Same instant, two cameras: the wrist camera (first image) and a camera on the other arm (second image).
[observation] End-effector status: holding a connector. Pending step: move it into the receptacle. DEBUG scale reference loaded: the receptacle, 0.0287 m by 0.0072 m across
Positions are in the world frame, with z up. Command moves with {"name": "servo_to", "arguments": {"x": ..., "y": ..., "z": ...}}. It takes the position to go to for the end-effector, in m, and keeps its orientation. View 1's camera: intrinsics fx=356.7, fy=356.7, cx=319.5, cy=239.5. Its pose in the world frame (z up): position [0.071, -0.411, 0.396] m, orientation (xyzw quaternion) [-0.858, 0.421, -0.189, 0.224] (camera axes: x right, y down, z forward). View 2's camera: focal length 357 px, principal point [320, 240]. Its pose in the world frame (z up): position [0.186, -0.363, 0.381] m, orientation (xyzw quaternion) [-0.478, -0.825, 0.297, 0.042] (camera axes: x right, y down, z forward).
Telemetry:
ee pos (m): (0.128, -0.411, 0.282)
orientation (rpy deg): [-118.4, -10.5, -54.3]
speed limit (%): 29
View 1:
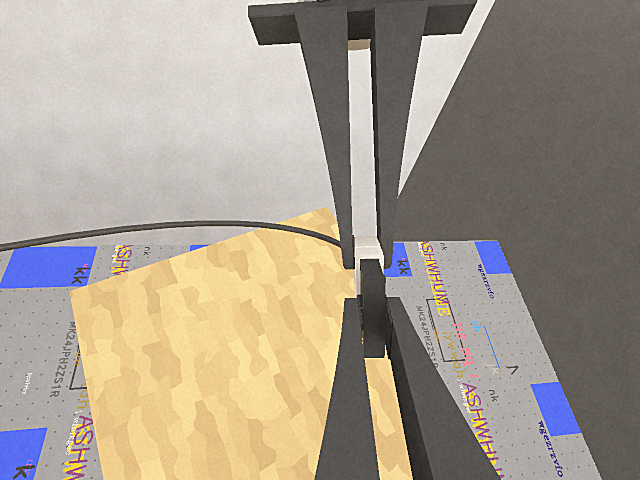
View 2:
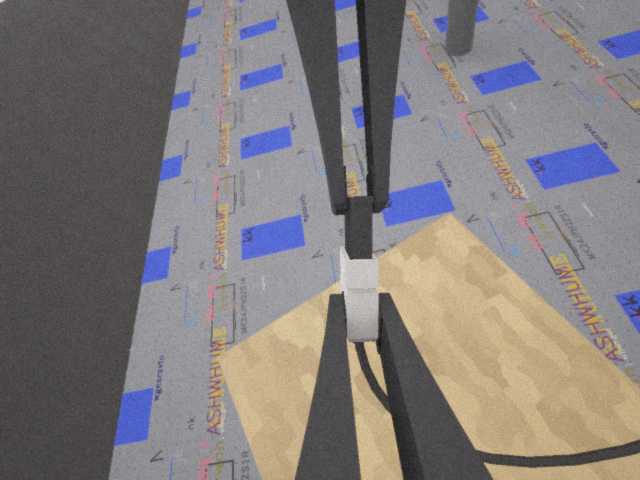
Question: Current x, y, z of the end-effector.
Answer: (0.128, -0.411, 0.282)
